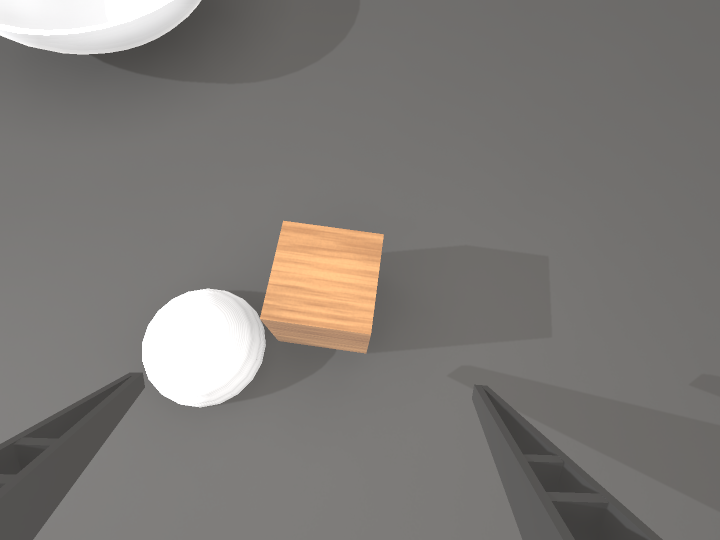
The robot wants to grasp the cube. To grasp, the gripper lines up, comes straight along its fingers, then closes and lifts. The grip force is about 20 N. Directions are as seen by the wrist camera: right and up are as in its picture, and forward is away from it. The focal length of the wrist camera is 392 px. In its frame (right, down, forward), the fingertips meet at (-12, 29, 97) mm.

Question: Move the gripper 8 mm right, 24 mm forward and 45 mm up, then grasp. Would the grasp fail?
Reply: Yes

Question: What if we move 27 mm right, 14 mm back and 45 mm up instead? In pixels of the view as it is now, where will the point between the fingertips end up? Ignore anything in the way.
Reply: (429, 193)

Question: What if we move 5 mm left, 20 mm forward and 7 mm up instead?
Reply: (301, 341)

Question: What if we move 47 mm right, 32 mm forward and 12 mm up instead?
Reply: (466, 321)
